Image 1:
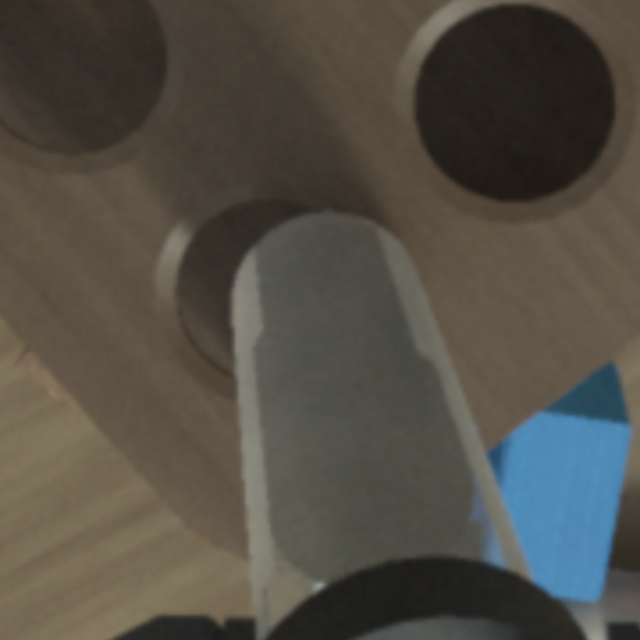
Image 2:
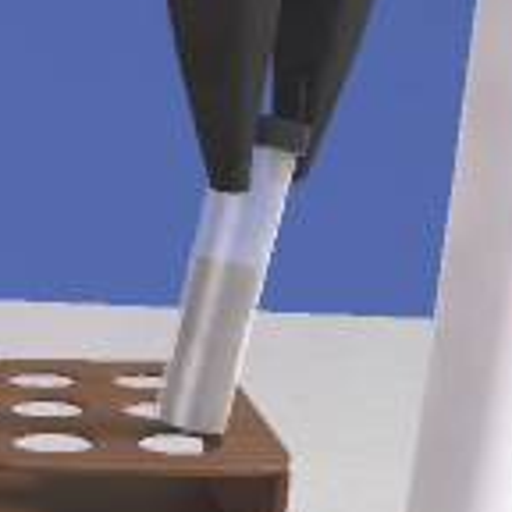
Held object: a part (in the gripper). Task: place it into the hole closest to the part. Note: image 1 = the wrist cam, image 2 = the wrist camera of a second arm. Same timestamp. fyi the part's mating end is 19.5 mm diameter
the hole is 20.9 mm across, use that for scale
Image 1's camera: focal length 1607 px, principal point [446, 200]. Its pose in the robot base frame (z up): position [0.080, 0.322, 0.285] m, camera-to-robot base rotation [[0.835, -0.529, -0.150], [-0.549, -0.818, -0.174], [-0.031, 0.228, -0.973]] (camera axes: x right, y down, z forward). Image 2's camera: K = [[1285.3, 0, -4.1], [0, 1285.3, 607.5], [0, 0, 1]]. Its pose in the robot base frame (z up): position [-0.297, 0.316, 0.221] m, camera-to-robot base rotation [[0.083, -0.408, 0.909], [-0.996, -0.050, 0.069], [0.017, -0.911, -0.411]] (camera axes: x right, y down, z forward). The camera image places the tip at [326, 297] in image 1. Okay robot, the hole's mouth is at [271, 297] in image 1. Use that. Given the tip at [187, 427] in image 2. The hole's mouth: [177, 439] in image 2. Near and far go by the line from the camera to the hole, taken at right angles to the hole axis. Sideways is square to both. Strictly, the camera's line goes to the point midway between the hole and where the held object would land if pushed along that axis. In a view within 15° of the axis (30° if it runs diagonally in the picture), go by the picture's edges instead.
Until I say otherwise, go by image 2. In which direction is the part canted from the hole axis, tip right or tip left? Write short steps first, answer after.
Tip at [187, 427]
50 mm back along its center line: [235, 236]
If it were straight, that would be at [202, 234]
The difference has a component of 32.8 px right
At about 4.0 px/mm, that's 32.8 / 4.0 = 8.2 mm
Its back end leans asin(8.2 / 50) = 9° that way, so its tip points left
Answer: left
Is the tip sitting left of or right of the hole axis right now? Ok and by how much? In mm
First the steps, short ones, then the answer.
Tip at [187, 427], hole at [177, 439]
Gap along the axis ≈ 1.9 mm
Pushed straight in, it lands at [186, 434]
Its miss has a component of 9.2 px right
Scale that way ≈ 3.79 px/mm
Offset = 9.2 / 3.79 = 2.4 mm
Answer: right, 2.4 mm
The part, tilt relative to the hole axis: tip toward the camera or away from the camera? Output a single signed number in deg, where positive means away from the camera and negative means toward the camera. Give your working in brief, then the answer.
If it were straight, the part would be seen about 74° from end-on
It's seen about 81° from end-on
Its back end leans 81 - 74 = 7° away from the camera, so its tip points toward the camera
Answer: -7
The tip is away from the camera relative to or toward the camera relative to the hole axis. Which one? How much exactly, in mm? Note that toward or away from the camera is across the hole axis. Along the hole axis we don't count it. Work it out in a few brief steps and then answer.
Image 2: tip at [187, 427], hole at [177, 439]
Image 1: tip at [326, 297], hole at [271, 297]
Let g be the gap along the axis, d the offset away from image 2's camera, and s the offset to the right in image 2
s ≈ 2.4 mm
In image 2 it looks 3.4 mm out along the axis: 0.96 g + 0.28 d = 3.4
In image 1 it looks -2.4 mm out along the axis: 0.32 g - 0.78 d + 0.54 s = -2.4
Solving: g = 1.9 mm, d = 5.5 mm
Answer: away, 5.5 mm
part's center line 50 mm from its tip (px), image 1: [380, 541]
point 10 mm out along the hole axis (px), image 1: [257, 326]
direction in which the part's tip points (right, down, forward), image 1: [-0.15, -0.31, 0.94]
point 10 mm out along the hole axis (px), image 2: [180, 402]
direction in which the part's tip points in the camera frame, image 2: [-0.20, 0.93, 0.32]
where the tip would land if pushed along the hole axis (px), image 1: [328, 292]
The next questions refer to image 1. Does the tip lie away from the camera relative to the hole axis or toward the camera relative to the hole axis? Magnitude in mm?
toward, 2.9 mm
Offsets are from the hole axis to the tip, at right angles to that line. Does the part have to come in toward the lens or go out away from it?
out
